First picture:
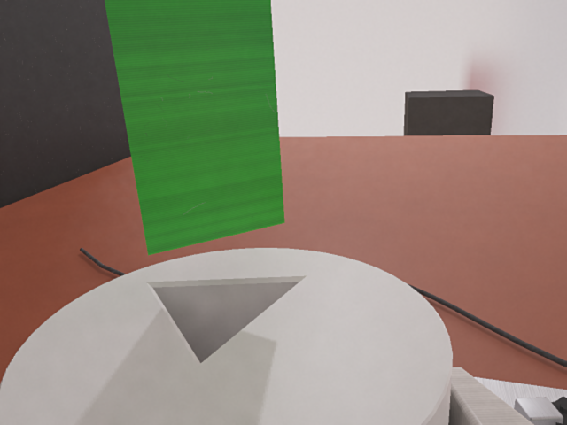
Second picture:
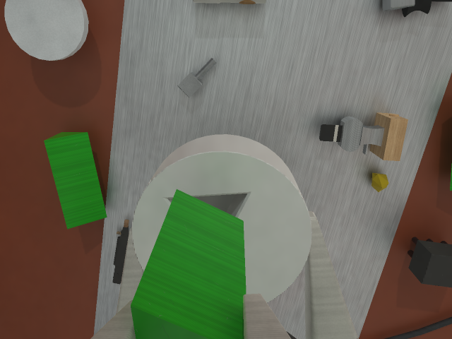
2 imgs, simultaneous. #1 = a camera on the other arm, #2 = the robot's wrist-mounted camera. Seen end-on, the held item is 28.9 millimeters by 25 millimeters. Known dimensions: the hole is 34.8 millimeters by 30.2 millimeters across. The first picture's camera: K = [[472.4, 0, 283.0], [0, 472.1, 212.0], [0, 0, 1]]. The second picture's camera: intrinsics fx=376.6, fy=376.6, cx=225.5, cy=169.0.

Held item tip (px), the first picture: (207, 225)
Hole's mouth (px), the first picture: (218, 301)
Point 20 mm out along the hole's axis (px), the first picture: (208, 213)
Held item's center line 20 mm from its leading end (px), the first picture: (196, 133)
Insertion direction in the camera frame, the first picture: [0.05, 0.95, 0.31]
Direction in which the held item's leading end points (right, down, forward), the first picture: [0.06, 0.94, 0.34]
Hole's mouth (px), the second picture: (209, 218)
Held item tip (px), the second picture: (201, 222)
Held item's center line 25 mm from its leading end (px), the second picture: (194, 256)
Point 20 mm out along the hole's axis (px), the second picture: (205, 240)
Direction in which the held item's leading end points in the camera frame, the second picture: [0.03, -0.33, 0.94]
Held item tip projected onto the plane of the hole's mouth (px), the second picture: (204, 206)
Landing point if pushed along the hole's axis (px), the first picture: (214, 289)
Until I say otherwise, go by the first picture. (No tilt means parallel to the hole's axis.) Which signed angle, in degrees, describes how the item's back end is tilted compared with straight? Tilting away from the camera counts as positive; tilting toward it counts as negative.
-2°
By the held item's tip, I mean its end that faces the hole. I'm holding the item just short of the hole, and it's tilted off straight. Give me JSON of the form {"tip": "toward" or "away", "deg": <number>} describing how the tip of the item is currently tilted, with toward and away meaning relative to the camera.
{"tip": "away", "deg": 2}
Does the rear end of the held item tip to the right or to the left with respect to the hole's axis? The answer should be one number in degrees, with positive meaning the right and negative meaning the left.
-1
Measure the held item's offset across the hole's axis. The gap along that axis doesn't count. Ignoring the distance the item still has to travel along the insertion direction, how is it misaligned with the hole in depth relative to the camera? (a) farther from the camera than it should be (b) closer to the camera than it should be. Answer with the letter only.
a
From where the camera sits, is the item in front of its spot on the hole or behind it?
behind
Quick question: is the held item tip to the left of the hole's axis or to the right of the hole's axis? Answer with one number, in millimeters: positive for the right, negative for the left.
-1
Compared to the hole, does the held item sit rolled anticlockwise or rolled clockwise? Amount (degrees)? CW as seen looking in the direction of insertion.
32° clockwise
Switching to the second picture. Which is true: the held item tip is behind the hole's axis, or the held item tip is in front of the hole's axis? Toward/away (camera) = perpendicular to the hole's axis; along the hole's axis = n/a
In front
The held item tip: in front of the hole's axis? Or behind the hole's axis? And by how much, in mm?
5 mm in front
